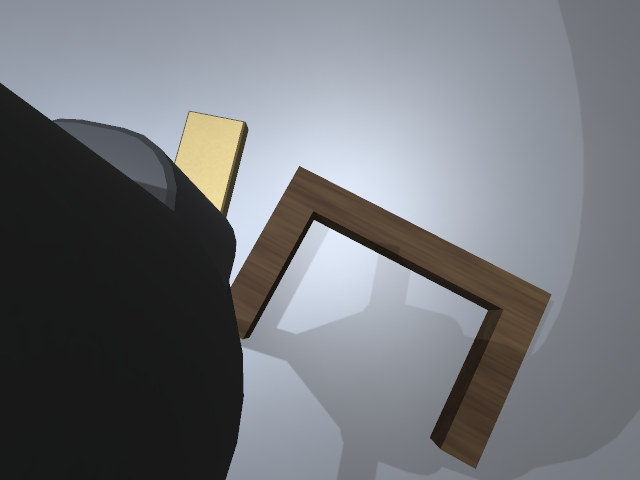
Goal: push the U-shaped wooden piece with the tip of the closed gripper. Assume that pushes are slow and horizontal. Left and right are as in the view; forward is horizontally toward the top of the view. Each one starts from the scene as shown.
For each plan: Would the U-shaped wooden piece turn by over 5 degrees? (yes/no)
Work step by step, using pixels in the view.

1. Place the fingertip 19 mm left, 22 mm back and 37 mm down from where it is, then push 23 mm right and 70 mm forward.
Center of mass: [390, 285]
Path: [206, 379] to [254, 247]
Looking along the push, its line passes 78 mm left of the center of mass.
Pushing on the left turns it clockwise.
Answer: yes

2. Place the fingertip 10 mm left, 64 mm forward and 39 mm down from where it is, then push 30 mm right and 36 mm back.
Center of mass: [390, 285]
Path: [230, 219] to [283, 282]
Looking along the push, its line passes 44 mm right of the center of mass.
Pushing on the right turns it counterclockwise.
Answer: yes

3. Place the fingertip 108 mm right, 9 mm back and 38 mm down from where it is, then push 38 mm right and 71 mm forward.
Center of mass: [390, 285]
Path: [446, 352] to [507, 221]
Looking along the push, its line passes 42 mm right of the center of mass.
Pushing on the right turns it counterclockwise.
Answer: yes

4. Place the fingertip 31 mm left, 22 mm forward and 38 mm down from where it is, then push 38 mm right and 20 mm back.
Center of mass: [390, 285]
Path: [190, 293] to [259, 332]
Looking along the push, its line passes 56 mm right of the center of mass.
Pushing on the right turns it counterclockwise.
Answer: yes

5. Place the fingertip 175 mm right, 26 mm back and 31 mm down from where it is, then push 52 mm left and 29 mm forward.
Center of mass: [390, 285]
Path: [584, 387] to [478, 330]
The line of the push goes through the center of mass.
That leaves almost no lever to turn it.
Answer: no

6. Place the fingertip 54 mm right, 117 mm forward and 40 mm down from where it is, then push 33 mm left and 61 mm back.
Center of mass: [390, 285]
Path: [343, 131] to [286, 233]
Looking along the push, its line passes 65 mm right of the center of mass.
Pushing on the right turns it counterclockwise.
Answer: yes
